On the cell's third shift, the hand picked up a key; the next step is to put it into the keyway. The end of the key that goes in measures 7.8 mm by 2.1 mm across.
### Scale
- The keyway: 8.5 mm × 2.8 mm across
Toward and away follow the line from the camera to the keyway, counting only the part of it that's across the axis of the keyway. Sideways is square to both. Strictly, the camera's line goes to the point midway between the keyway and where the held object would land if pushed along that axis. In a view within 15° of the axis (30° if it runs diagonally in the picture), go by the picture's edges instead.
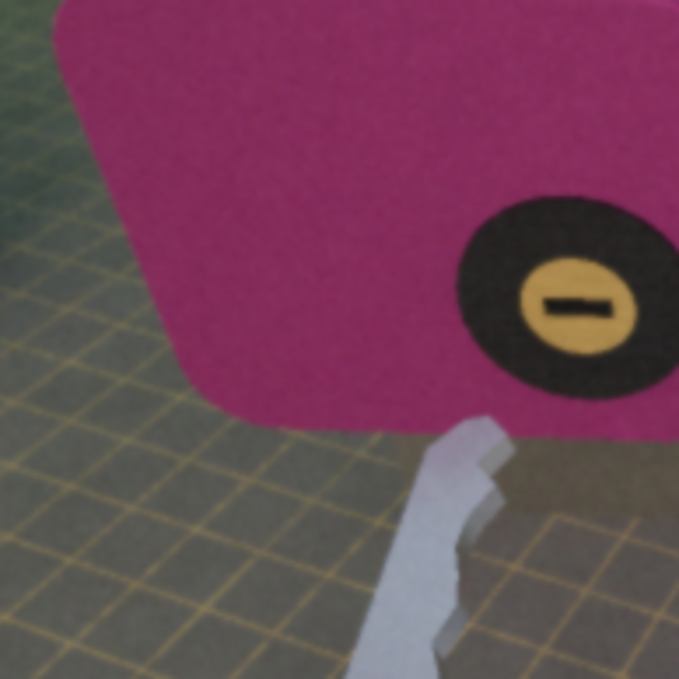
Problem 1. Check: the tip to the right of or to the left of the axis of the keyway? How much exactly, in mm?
Left, 6.1 mm
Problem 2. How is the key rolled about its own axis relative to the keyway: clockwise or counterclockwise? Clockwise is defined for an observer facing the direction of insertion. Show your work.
Across its tip, its midline runs from [468, 429] to [493, 424]
Matched to the keyway, that would run from [467, 426] to [494, 427]
So it's rolled about 15° counterclockwise
Answer: Counterclockwise
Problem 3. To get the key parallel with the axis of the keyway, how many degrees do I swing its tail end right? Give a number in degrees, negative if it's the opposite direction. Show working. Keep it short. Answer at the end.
Tip at [481, 426]
20 mm back along its center line: [427, 595]
If it were straight, that would be at [427, 595]
The difference has a component of 0.0 px left
At about 13.5 px/mm, that's 0.0 / 13.5 = 0.0 mm
Its tail end leans asin(0.0 / 20) = 0° that way
Answer: 0
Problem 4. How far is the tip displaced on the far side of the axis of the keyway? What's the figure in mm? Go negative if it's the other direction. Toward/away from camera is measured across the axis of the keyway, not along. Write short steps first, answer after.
Tip at [481, 426], keyway at [578, 307]
Gap along the axis ≈ 40.5 mm
Pushed straight in, it lands at [554, 194]
Its miss has a component of 100.4 px to the near side
Scale that way ≈ 7.06 px/mm
Offset = 100.4 / 7.06 = 14.2 mm
Answer: -14.2
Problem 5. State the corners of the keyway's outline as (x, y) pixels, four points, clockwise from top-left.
[542, 296], [612, 299], [614, 318], [544, 315]
